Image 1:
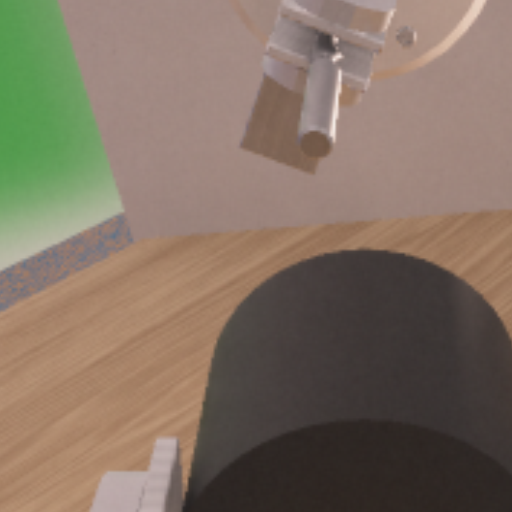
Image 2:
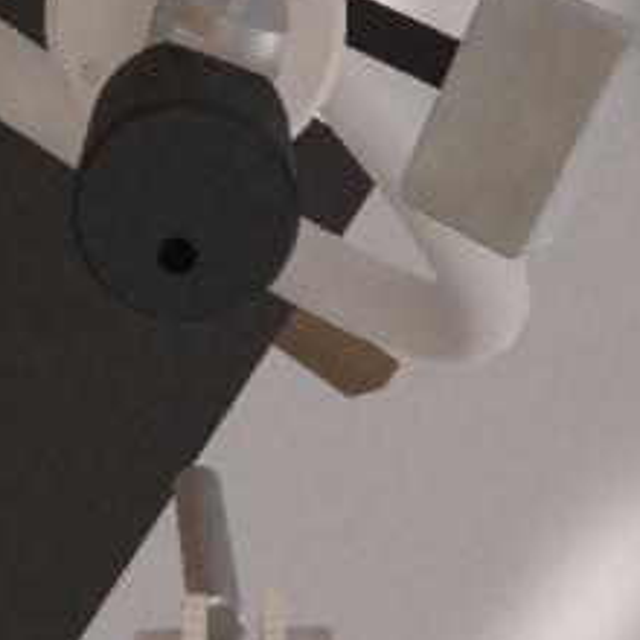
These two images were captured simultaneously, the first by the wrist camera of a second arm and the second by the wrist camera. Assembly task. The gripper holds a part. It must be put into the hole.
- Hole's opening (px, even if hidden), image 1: (309, 381)
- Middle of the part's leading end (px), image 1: (314, 144)
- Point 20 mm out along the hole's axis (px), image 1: (314, 305)
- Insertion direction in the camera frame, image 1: [0.00, 0.53, -0.85]
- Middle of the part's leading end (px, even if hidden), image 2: (196, 483)
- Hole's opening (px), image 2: (177, 256)
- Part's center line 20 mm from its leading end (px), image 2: (209, 574)
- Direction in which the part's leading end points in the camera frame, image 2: [-0.08, -0.57, 0.82]
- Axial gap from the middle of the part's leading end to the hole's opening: 66.6 mm
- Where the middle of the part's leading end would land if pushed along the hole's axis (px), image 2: (201, 273)
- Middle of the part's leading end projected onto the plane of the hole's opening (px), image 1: (297, 346)
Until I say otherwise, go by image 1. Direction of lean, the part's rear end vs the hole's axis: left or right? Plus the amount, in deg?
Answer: Right, 1°
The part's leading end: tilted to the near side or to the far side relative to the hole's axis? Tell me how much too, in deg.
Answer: Far side, 5°
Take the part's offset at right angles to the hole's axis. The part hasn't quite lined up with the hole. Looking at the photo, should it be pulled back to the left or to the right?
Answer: It should be pulled back to the right.
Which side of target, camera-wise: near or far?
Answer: Near.
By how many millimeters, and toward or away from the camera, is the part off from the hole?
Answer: 4.5 mm toward the camera.
